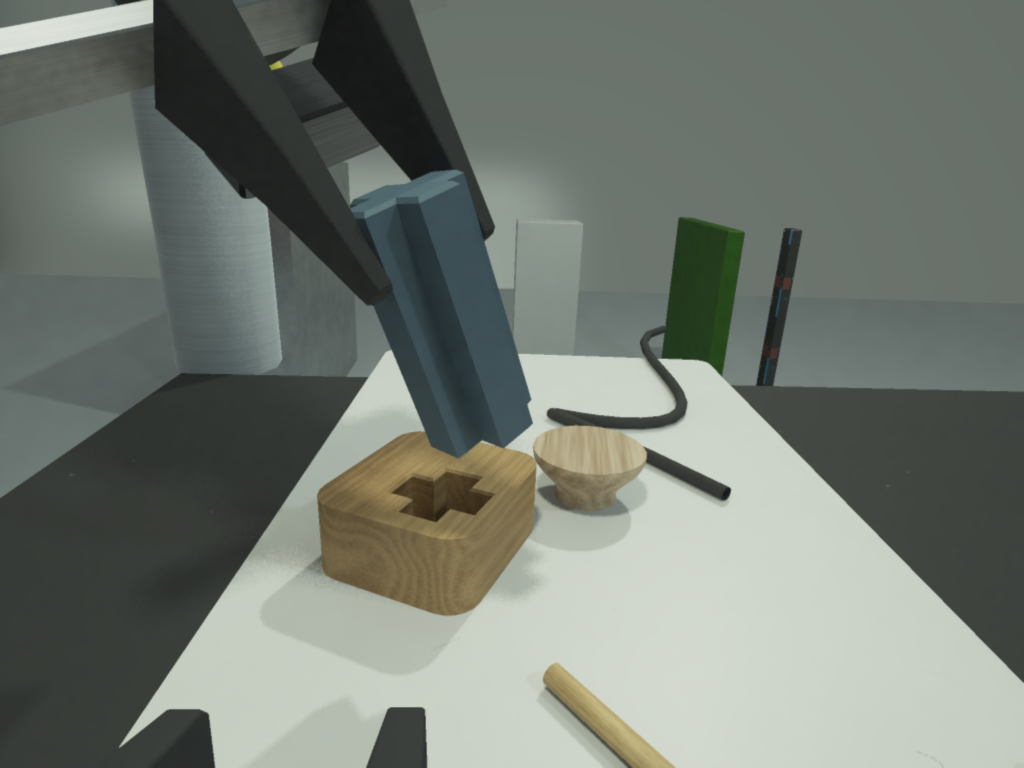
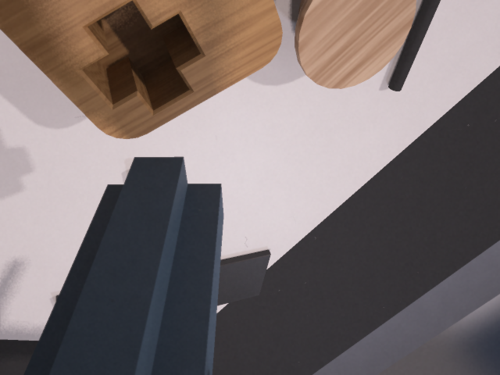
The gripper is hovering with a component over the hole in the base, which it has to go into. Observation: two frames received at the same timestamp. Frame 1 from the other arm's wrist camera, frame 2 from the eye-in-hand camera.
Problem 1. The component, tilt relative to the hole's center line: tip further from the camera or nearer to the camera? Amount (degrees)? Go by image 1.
9 degrees further
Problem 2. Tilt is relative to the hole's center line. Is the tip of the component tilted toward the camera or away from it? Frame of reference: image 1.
away
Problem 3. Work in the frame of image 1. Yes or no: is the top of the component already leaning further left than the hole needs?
yes
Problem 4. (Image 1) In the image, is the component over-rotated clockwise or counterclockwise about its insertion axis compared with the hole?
clockwise
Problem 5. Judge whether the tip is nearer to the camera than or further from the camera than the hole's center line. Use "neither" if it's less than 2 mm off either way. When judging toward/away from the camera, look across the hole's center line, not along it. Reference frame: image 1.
Nearer
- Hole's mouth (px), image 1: (441, 492)
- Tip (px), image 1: (483, 426)
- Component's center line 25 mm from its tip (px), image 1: (459, 357)
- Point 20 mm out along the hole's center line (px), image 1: (441, 442)
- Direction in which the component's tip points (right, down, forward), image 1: [0.26, 0.84, 0.48]
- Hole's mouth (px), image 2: (144, 63)
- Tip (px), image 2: (168, 198)
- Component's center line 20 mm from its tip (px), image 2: (155, 251)
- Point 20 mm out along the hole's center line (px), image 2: (155, 96)
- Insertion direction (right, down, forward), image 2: [-0.34, -0.67, 0.66]
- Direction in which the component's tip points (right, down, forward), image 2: [-0.01, -0.65, 0.76]
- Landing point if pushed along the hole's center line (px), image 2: (149, 129)
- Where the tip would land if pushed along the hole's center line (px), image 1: (481, 524)
